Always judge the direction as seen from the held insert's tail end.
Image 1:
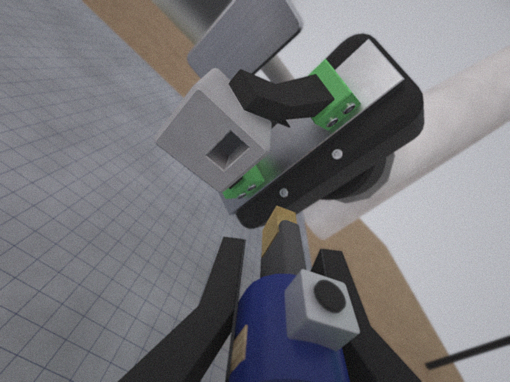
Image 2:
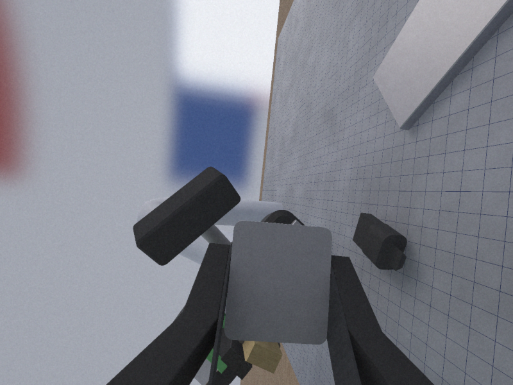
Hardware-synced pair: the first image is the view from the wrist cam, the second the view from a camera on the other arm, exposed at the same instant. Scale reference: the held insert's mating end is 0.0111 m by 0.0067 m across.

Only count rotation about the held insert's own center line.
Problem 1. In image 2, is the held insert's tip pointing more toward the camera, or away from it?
Toward
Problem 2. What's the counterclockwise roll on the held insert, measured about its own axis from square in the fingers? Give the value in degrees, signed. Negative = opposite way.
-16
